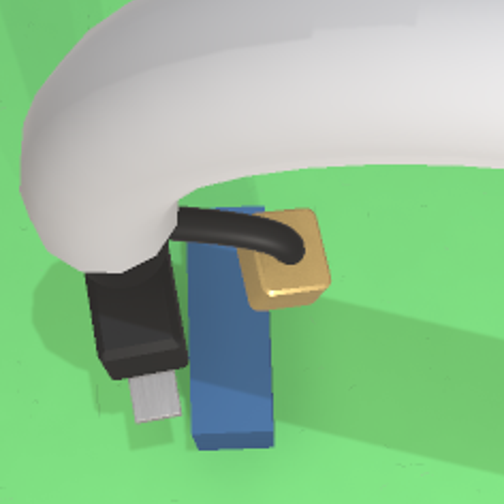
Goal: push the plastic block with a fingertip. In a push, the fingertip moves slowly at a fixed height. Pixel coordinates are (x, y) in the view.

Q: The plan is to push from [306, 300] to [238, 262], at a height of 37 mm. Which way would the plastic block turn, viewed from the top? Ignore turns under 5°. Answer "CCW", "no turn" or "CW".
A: CCW

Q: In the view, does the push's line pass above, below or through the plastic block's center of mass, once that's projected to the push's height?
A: Above it
